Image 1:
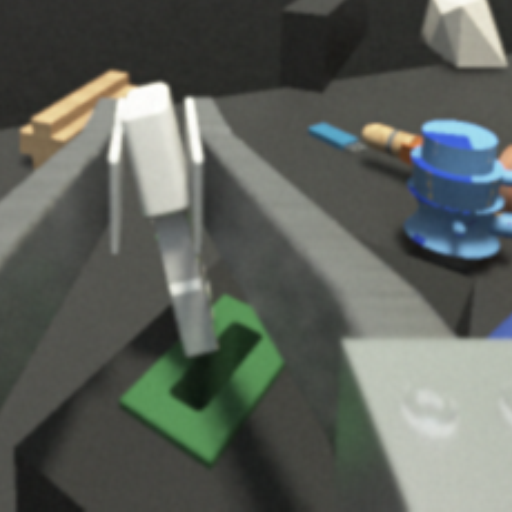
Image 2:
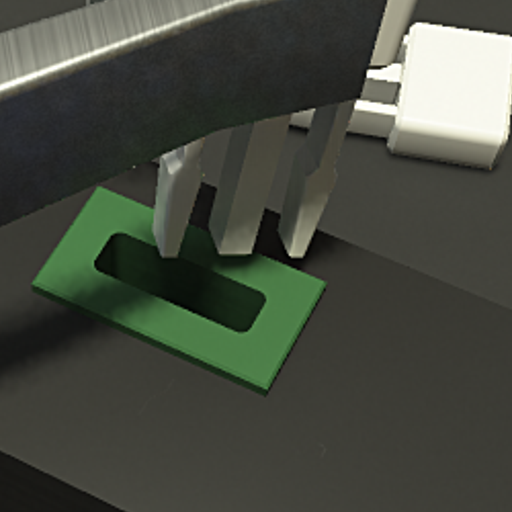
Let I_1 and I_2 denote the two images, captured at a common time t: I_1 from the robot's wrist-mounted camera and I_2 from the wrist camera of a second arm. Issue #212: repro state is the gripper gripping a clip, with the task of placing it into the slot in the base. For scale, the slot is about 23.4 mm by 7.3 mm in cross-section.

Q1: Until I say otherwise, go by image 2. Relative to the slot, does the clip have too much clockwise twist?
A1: No.
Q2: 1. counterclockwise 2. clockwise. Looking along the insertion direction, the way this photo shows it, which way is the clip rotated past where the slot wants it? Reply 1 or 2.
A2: 1
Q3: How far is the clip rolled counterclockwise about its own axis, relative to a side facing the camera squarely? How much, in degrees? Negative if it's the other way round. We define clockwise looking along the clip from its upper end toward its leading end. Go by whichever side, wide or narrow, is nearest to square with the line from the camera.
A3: 24
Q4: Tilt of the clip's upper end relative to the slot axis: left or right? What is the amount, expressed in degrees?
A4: 6 deg right
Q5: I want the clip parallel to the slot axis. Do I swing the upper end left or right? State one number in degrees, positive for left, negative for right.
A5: 6
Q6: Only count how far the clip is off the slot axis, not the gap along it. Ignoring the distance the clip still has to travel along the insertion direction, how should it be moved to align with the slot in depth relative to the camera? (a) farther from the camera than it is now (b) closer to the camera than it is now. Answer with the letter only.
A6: b
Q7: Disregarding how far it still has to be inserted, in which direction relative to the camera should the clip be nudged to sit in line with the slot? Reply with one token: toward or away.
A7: toward
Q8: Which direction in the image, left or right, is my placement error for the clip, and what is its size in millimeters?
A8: Right, 6 mm
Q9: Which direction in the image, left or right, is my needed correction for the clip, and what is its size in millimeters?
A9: Left, 6 mm
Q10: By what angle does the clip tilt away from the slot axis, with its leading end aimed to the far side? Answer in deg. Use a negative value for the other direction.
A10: -16
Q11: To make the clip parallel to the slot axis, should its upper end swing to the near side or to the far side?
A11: near side
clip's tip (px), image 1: [199, 323]
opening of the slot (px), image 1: [218, 362]
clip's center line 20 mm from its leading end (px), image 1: [175, 225]
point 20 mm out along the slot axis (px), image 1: [220, 266]
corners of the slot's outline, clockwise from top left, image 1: [233, 319], [265, 335], [200, 414], [165, 393]
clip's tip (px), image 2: [228, 242]
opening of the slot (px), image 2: [179, 281]
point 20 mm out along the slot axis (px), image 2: [190, 177]
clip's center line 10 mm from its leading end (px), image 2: [246, 177]
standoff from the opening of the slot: 3 mm
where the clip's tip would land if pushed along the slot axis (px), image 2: [226, 255]
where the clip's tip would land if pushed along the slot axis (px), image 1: [199, 334]
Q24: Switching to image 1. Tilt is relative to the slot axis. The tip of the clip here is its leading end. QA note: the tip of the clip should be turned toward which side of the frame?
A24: Left
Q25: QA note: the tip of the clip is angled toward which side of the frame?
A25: Right
